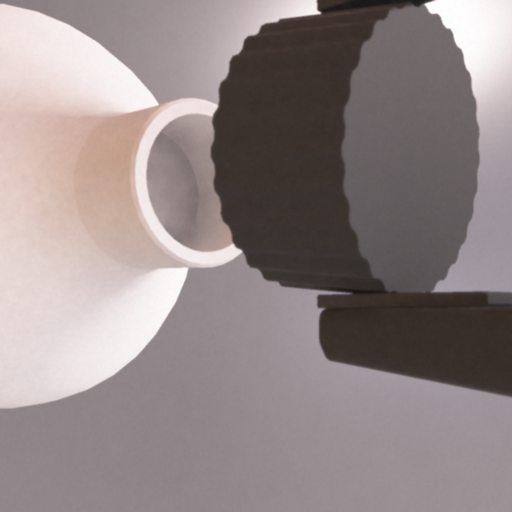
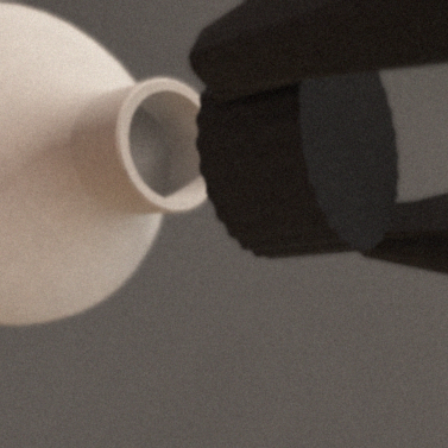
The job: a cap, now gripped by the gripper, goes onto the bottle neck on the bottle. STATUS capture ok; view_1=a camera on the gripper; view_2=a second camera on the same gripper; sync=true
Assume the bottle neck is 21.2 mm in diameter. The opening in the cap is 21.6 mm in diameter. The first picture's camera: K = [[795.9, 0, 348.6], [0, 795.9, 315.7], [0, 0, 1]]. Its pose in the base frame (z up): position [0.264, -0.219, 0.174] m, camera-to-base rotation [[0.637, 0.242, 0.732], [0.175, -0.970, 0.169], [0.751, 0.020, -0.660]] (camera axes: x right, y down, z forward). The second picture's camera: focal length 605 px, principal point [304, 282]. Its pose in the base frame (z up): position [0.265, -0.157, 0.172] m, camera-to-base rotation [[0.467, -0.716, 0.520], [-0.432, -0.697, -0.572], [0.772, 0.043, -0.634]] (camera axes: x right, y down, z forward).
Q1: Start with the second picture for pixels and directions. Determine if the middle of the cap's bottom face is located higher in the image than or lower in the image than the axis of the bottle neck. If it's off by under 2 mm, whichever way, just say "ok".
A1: lower

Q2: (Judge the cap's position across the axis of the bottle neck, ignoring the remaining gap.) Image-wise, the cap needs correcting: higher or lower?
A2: Higher

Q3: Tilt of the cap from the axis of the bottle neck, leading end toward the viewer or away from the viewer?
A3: toward

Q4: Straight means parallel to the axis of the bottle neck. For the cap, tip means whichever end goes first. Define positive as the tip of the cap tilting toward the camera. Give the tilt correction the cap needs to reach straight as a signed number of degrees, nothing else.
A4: -9

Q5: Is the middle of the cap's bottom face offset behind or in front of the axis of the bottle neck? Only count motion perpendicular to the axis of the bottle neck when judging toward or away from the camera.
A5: in front

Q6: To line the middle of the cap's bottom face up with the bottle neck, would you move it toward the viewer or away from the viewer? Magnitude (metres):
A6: away, 0.0037 m
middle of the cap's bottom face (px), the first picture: [300, 157]
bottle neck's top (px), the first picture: [204, 183]
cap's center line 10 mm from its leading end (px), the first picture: [384, 156]
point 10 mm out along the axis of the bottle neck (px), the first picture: [258, 175]
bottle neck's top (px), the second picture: [174, 146]
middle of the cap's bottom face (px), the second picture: [262, 158]
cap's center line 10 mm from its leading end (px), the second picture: [327, 146]
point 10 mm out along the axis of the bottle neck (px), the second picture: [217, 139]
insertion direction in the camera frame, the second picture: [-0.77, -0.04, 0.63]
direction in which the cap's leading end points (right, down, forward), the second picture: [-0.85, 0.05, 0.52]
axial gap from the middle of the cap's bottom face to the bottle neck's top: 0.0221 m
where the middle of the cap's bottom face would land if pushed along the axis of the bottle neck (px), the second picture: [160, 171]
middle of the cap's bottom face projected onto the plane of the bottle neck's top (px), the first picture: [171, 177]
